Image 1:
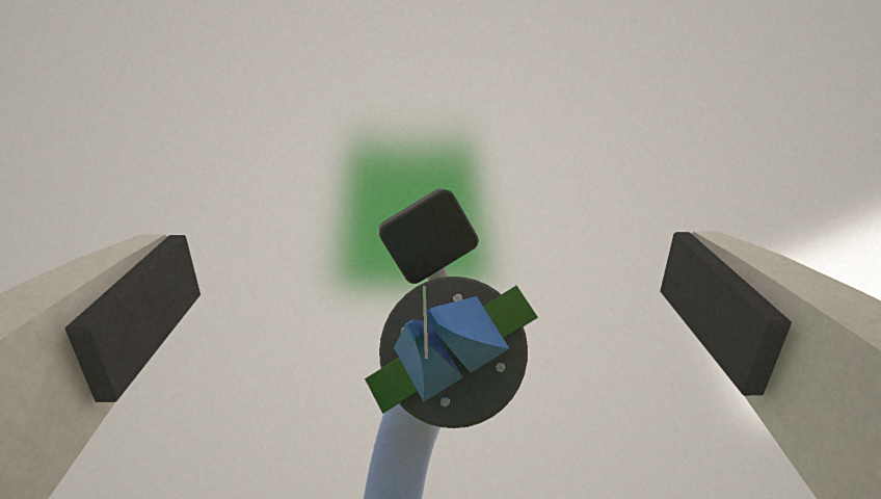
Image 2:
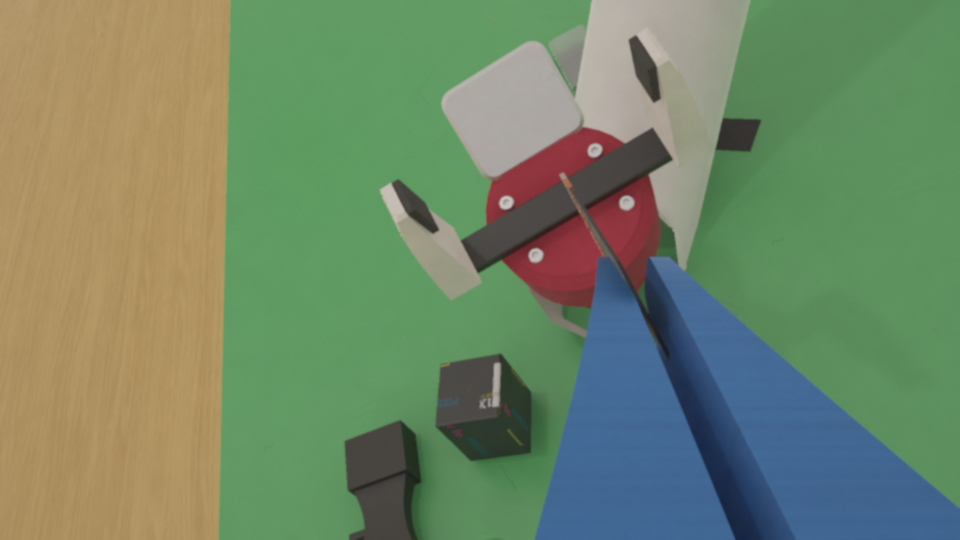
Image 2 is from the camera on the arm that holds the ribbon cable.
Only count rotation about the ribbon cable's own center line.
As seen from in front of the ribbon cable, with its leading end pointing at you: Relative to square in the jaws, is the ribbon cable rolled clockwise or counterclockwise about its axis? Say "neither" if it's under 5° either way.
Clockwise

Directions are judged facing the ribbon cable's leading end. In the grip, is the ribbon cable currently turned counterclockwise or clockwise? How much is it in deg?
29° clockwise

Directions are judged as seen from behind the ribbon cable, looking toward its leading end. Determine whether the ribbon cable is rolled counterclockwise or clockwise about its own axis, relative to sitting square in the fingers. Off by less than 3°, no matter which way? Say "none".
Counterclockwise
